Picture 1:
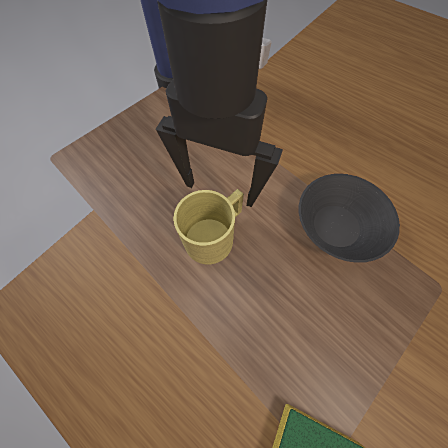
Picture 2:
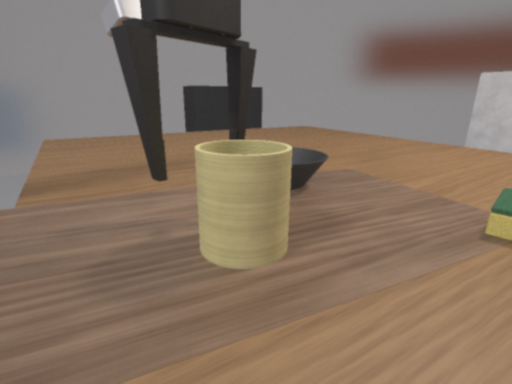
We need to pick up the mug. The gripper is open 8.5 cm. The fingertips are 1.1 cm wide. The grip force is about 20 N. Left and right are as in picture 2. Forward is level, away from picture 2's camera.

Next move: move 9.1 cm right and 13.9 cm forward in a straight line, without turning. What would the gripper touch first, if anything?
The mug
